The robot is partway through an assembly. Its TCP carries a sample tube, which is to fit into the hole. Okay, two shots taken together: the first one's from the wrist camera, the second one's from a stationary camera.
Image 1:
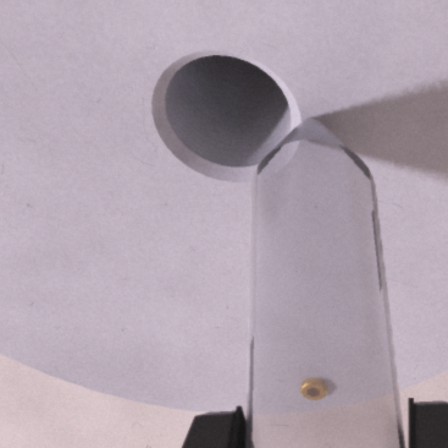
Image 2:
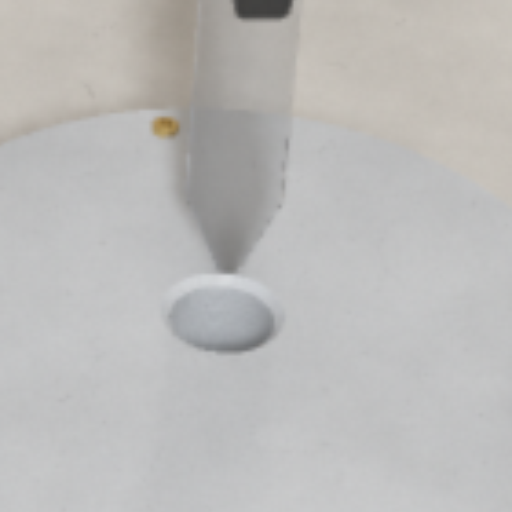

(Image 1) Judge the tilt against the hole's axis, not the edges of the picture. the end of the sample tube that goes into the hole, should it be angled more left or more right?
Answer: right

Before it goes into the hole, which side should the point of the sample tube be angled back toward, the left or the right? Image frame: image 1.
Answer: It should be angled back toward the right.

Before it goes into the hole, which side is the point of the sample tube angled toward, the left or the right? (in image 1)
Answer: It's angled toward the left.

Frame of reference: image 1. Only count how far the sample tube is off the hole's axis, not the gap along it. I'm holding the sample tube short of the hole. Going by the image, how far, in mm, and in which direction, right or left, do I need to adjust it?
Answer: 14.0 mm, left
